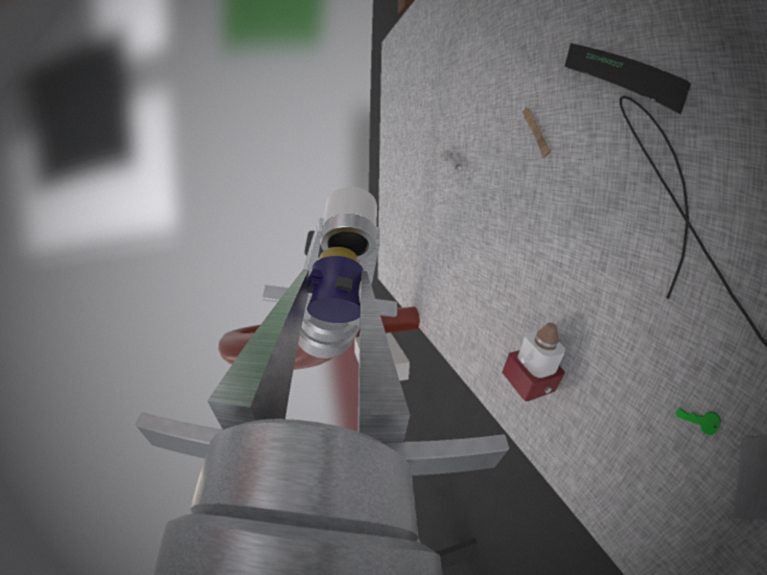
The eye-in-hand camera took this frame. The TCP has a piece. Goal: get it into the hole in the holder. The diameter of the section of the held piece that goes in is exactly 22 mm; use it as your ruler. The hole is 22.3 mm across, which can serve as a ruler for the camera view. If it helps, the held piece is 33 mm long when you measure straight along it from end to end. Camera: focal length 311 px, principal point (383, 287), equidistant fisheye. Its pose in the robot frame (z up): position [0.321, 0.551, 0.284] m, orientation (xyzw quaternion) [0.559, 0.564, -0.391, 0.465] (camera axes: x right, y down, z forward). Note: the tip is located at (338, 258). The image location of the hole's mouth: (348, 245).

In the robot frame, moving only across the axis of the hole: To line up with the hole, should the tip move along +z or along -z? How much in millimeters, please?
4.5 mm -z
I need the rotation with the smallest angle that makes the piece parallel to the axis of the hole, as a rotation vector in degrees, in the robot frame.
[0, 0, 0]
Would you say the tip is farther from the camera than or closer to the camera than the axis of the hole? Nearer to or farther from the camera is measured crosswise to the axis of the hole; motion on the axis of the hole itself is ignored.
Farther
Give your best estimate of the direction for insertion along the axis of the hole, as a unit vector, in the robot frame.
[-0.81, -0.55, -0.20]
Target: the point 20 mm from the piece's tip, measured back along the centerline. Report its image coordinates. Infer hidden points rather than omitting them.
(336, 288)
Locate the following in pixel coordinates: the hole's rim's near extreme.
(349, 232)
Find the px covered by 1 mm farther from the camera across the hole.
1.1
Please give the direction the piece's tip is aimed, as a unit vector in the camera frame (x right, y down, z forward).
[-0.01, -0.86, 0.51]
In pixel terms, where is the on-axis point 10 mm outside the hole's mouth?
(347, 259)
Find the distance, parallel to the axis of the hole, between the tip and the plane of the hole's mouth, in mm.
7.7 mm
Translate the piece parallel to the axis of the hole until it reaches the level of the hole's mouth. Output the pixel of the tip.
(339, 247)
